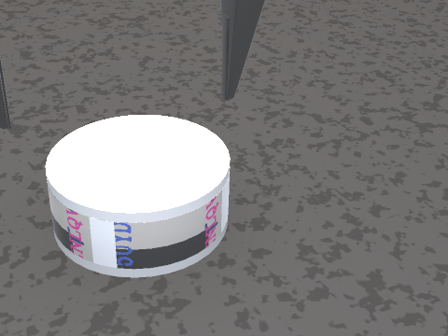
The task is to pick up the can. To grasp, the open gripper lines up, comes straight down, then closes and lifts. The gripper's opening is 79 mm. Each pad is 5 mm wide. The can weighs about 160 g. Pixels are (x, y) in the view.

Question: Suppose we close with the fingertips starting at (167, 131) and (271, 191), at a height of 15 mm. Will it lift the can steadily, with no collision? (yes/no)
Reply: no
